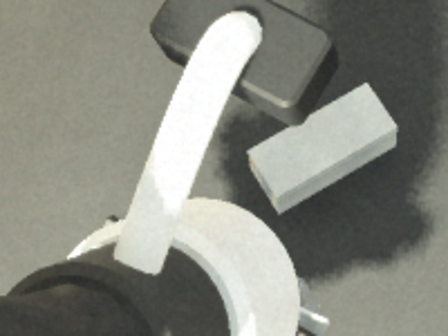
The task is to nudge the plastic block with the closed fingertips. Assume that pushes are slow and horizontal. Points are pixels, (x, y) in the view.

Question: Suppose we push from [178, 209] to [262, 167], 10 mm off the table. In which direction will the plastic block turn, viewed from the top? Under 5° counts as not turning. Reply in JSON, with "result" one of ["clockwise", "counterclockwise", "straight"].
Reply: {"result": "straight"}
